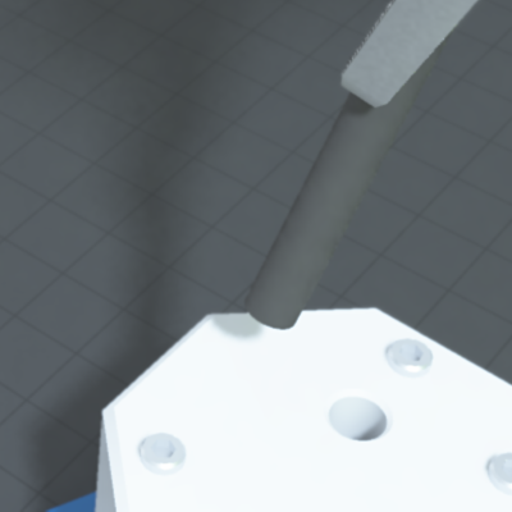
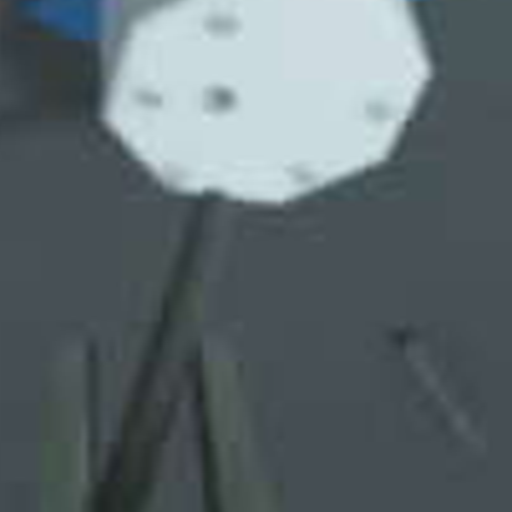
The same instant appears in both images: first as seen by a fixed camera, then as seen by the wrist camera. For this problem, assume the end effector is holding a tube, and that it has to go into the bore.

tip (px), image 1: (270, 311)
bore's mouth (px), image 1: (358, 414)
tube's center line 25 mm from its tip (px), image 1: (364, 131)
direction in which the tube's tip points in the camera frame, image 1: [-0.28, 0.80, 0.53]
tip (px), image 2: (215, 202)
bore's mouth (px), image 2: (215, 102)
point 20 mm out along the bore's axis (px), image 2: (227, 197)
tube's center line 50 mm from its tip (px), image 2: (144, 430)
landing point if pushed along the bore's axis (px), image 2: (210, 154)
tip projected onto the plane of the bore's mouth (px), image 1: (260, 374)
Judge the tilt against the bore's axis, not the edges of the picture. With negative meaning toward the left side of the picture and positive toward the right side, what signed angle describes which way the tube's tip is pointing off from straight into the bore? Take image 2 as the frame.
+13°
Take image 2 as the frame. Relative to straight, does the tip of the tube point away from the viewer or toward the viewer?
away
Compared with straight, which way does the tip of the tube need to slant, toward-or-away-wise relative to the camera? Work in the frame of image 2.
Toward the camera
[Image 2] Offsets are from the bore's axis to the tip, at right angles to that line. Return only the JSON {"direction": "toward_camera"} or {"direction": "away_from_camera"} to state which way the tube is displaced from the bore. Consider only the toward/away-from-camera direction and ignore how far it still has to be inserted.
{"direction": "away_from_camera"}
